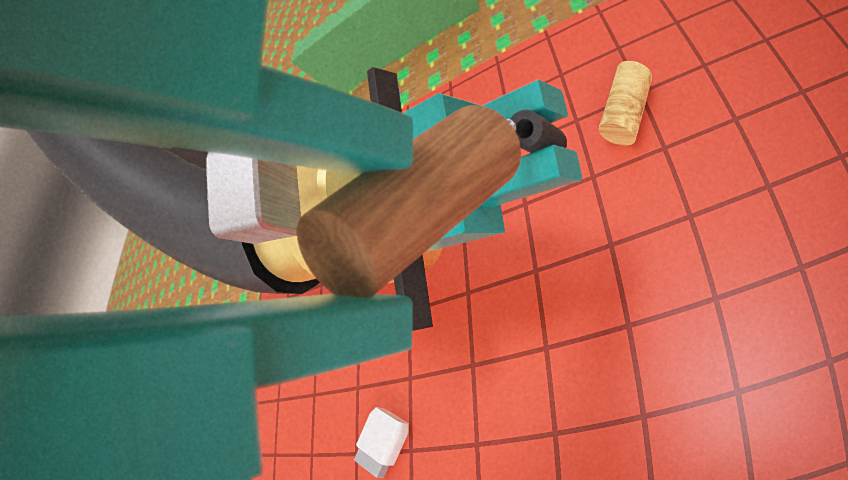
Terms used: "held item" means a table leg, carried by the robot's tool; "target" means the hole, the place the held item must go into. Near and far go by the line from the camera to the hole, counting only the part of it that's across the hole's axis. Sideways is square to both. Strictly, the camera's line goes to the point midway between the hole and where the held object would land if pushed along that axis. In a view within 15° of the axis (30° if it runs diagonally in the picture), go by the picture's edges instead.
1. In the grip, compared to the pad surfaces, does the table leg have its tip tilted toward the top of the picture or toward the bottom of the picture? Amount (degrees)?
Up, 30°
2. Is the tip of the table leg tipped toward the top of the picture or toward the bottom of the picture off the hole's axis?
Up
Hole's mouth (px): [524, 128]
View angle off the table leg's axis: 30°
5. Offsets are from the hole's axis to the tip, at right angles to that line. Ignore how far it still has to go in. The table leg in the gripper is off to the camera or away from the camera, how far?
Away from the camera, 1.6 mm.
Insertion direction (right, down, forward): [0.59, 0.02, 0.81]
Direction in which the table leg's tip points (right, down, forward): [0.55, -0.48, 0.68]
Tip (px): [508, 126]
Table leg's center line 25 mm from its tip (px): [474, 152]
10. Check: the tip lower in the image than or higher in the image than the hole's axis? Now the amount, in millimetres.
Lower, 2.0 mm
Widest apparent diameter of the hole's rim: 20 px
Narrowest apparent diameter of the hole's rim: 18 px
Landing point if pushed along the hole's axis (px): [517, 131]
